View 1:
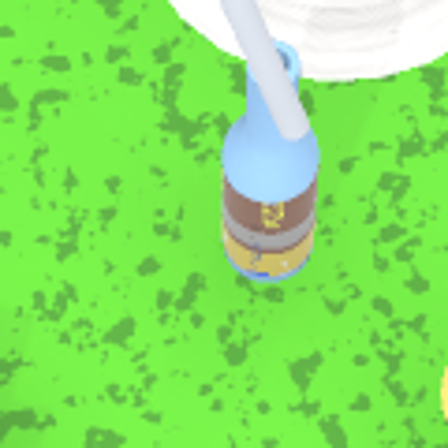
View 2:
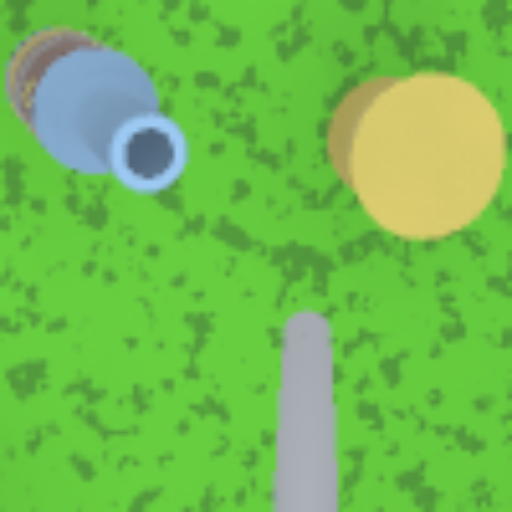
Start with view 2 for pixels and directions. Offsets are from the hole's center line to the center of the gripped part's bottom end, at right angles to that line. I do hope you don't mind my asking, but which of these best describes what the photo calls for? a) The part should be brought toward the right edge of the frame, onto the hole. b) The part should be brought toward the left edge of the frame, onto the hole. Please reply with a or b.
b
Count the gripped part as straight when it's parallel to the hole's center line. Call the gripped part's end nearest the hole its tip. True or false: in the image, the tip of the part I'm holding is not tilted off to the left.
True
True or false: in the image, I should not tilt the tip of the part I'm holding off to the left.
False
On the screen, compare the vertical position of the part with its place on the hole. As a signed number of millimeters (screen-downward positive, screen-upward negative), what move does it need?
-23 mm
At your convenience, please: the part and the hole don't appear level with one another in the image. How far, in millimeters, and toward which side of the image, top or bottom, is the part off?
Toward the bottom, 23 mm
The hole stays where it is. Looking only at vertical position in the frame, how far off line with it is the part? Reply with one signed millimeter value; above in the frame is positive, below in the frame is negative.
-23 mm
